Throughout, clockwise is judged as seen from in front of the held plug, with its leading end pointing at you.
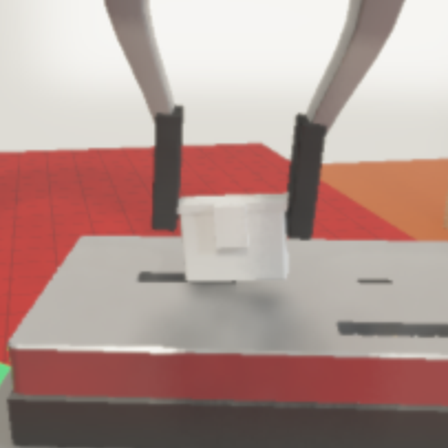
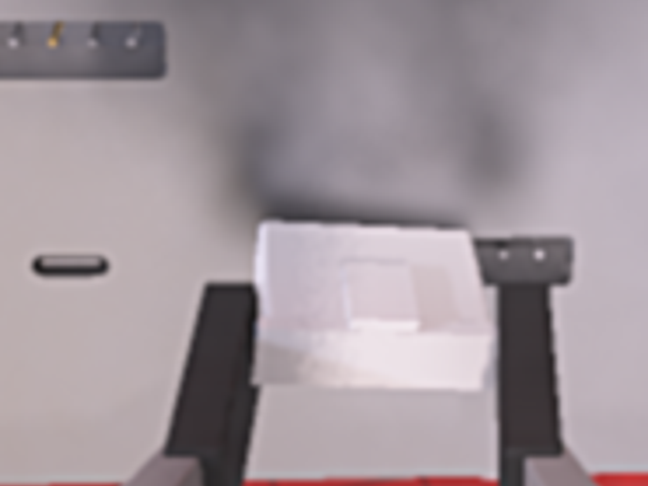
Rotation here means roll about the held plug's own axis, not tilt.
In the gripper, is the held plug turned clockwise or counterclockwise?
Counterclockwise
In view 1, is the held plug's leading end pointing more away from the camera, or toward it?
Away
